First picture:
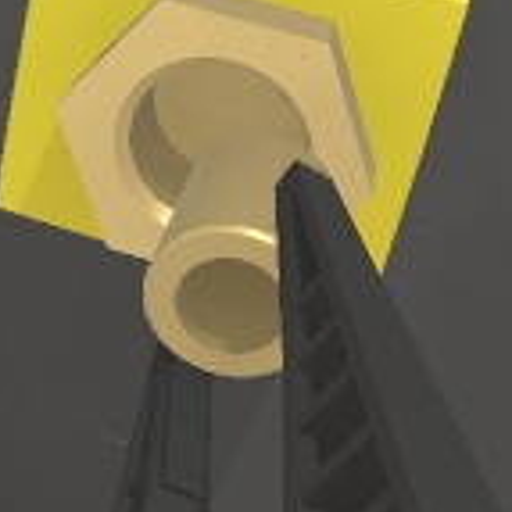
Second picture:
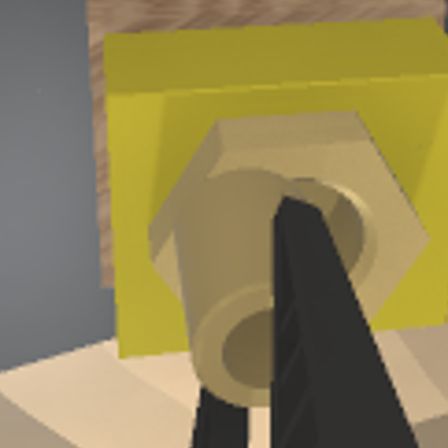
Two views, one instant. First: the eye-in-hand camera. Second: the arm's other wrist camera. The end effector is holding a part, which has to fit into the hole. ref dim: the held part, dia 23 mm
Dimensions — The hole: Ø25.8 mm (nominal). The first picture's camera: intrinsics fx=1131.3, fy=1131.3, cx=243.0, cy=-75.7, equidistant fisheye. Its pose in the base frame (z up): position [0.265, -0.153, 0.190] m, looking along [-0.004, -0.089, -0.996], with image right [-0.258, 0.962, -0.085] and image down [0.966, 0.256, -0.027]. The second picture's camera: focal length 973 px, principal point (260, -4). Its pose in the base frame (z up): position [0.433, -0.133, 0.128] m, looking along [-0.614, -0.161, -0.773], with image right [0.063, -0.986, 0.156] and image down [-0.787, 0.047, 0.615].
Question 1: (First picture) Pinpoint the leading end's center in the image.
(261, 205)
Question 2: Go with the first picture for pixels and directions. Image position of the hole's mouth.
(211, 152)
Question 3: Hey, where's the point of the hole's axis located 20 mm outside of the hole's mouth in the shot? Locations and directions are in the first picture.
(184, 216)
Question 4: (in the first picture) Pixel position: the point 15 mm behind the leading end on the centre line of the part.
(246, 255)
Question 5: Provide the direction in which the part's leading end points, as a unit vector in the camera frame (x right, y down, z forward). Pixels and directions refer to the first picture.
[0.15, -0.23, 0.96]
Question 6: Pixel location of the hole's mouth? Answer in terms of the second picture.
(294, 252)
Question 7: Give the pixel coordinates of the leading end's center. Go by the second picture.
(242, 227)
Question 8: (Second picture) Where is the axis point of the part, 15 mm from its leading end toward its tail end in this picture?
(257, 286)
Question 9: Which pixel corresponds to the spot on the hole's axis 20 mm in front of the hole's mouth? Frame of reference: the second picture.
(320, 334)
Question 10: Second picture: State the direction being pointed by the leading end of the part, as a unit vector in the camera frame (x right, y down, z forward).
[-0.17, -0.39, 0.91]
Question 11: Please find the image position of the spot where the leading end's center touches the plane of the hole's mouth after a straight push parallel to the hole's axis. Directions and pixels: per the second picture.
(242, 226)
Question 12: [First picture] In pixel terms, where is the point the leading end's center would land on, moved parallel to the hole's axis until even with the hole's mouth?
(261, 204)
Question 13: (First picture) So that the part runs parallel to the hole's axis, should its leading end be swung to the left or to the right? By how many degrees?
0°
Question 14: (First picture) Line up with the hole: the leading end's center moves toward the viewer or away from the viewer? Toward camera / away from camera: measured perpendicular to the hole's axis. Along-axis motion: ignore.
Toward
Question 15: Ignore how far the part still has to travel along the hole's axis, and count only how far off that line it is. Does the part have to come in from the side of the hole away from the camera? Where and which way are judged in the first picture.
Yes
